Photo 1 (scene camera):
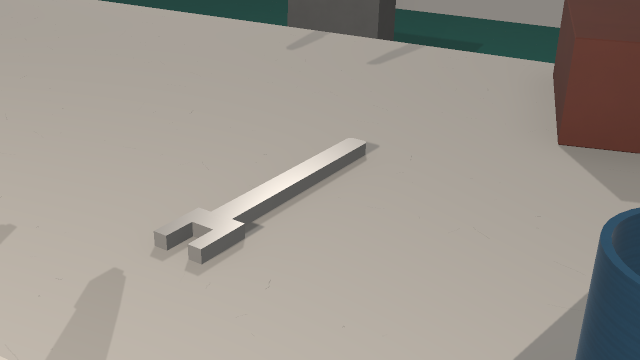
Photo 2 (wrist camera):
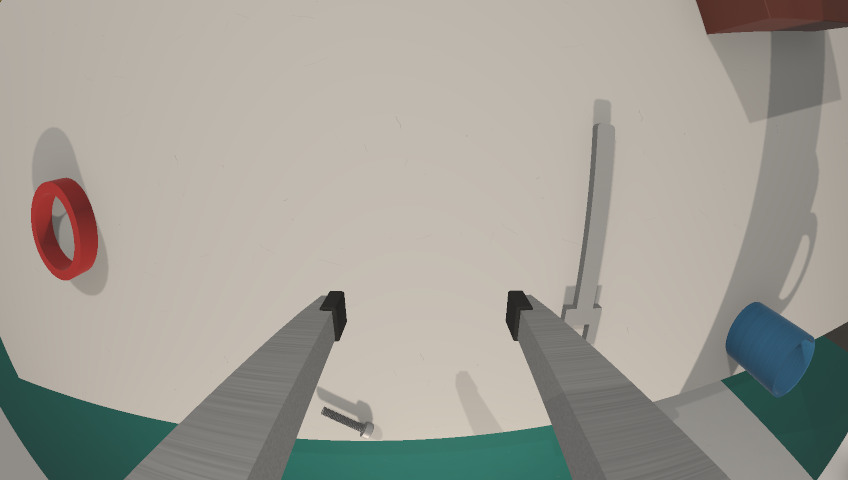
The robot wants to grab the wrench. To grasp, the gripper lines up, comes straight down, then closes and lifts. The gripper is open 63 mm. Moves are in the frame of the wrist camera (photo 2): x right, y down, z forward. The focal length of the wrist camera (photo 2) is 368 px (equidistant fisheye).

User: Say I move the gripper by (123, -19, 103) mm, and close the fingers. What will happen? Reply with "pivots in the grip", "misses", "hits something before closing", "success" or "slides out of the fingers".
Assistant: success

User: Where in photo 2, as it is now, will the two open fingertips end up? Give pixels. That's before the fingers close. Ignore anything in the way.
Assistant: (557, 250) and (633, 249)

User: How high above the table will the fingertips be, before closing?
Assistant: 5 mm

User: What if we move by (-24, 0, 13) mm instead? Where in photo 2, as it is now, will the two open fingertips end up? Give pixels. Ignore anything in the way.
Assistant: (298, 300) and (442, 302)

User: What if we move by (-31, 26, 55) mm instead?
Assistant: (313, 333) and (426, 336)

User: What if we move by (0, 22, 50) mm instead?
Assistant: (366, 330) and (484, 330)

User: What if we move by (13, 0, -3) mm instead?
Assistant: (377, 309) and (540, 307)
